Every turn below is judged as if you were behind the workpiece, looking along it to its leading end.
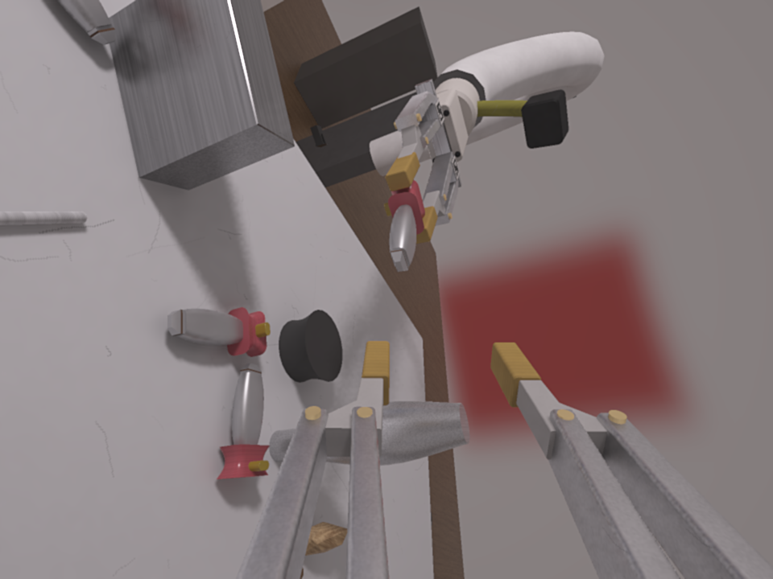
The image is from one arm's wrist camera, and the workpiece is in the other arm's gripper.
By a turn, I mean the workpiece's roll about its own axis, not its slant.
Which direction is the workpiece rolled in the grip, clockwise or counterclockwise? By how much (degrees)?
6° counterclockwise
